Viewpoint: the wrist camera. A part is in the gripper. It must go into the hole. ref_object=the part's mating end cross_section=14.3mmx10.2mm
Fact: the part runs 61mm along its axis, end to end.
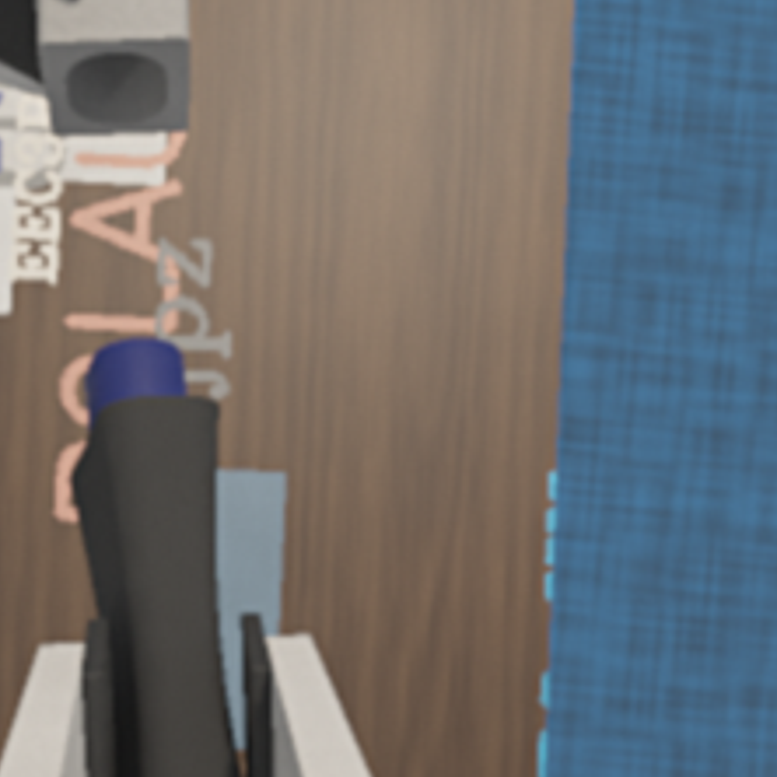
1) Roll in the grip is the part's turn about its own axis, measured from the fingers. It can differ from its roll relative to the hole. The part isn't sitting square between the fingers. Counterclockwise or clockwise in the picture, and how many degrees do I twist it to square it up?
Counterclockwise, 13°
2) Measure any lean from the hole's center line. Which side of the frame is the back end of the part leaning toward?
Right
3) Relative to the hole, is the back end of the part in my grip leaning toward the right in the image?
Yes
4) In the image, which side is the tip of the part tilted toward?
Left
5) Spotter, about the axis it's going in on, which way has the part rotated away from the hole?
Clockwise
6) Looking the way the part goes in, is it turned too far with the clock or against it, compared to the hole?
With it
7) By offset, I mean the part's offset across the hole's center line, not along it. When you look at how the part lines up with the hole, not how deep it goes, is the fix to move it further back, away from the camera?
No
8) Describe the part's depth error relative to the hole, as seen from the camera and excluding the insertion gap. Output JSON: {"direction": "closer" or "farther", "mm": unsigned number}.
{"direction": "farther", "mm": 15.3}
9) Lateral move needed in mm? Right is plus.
-0.7 mm
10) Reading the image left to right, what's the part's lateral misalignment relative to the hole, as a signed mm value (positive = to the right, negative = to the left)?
+0.7 mm
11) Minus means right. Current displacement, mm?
-0.7 mm
